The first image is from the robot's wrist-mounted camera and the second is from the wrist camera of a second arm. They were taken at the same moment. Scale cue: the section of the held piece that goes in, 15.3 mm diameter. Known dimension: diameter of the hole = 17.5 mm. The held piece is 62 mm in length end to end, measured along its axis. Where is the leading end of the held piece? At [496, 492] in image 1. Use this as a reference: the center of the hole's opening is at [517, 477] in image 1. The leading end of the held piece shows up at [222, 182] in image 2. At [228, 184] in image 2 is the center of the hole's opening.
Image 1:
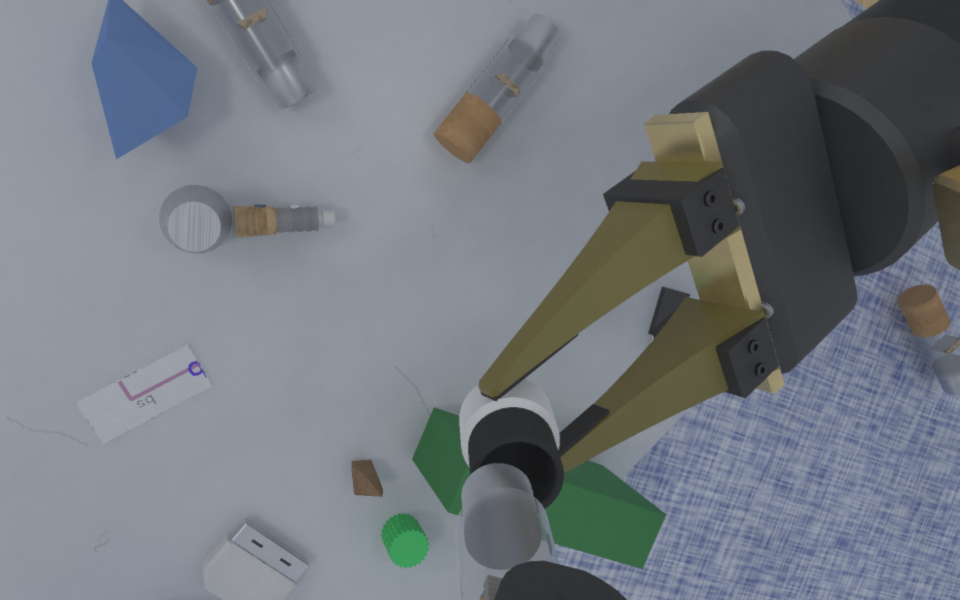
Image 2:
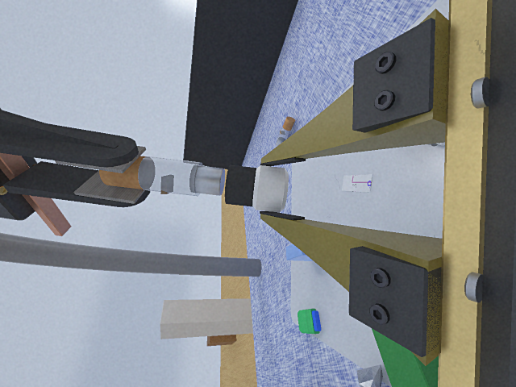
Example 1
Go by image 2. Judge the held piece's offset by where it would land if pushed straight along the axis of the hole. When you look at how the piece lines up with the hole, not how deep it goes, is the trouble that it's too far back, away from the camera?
Yes

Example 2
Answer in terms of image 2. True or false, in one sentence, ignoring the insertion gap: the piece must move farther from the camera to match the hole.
False, it must not move farther from the camera.

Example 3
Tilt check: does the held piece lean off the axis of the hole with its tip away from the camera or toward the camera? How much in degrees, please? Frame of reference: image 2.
Away, 1°

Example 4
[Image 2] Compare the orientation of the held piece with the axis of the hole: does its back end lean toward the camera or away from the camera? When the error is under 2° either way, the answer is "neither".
neither
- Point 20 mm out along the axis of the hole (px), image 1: [528, 532]
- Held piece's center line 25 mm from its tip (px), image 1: [507, 565]
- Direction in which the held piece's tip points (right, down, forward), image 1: [-0.06, -0.31, 0.95]
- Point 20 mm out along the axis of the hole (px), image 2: [191, 180]
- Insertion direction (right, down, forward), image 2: [0.99, 0.11, -0.01]
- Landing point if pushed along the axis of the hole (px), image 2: [229, 182]
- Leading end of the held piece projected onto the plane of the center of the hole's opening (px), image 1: [495, 482]
